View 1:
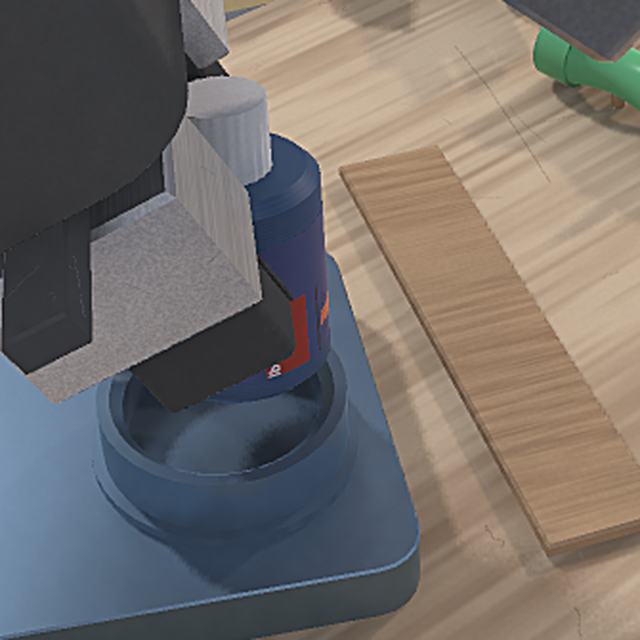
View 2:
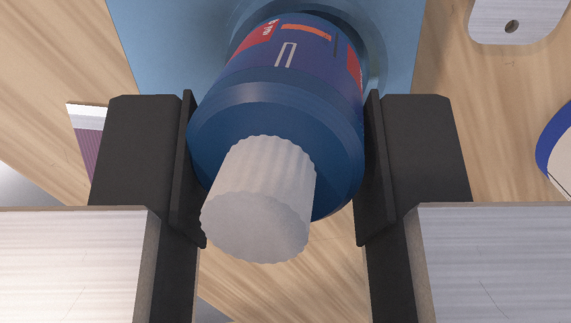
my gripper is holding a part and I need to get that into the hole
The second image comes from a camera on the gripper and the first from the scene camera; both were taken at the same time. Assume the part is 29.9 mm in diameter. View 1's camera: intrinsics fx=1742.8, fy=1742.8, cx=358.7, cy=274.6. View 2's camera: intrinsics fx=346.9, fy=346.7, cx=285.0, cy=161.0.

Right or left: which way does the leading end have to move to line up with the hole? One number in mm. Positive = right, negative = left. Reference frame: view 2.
+1.7

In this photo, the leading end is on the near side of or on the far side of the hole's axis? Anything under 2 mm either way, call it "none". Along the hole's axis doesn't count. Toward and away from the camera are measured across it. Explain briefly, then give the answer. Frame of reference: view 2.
View 2: leading end at (298, 75), hole at (306, 80)
View 1: leading end at (241, 357), hole at (221, 390)
Let g be the gap along the axis, d the offset away from view 2's camera, and s the offset to the right in view 2
s ≈ -1.7 mm
In view 2 it looks -1.6 mm out along the axis: 0.44 g + 0.9 d + 0.02 s = -1.6
In view 1 it looks 5.2 mm out along the axis: 0.7 g - 0.12 d - 0.7 s = 5.2
Solving: g = 5.0 mm, d = -4.2 mm
Answer: near side

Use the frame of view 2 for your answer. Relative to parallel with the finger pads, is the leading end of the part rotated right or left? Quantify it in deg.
10° right

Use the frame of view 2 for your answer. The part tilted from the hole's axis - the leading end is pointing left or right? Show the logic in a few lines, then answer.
Leading end at (298, 75)
30 mm back along its center line: (276, 150)
If it were straight, that would be at (307, 150)
The difference has a component of 30.3 px left
At about 5.75 px/mm, that's 30.3 / 5.75 = 5.3 mm
Its rear end leans asin(5.3 / 30) = 10° that way, so its leading end points right
Answer: right

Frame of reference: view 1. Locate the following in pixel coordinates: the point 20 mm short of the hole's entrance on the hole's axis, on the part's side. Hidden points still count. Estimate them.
(213, 302)

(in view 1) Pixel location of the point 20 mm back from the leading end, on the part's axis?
(232, 254)

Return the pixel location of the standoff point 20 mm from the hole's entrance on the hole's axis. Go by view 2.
(312, 122)

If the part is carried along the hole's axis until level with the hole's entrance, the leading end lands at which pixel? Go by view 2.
(297, 66)

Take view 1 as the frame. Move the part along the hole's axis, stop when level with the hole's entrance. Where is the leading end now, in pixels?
(243, 378)

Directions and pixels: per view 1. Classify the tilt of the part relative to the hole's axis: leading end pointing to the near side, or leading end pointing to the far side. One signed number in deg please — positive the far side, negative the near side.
-10
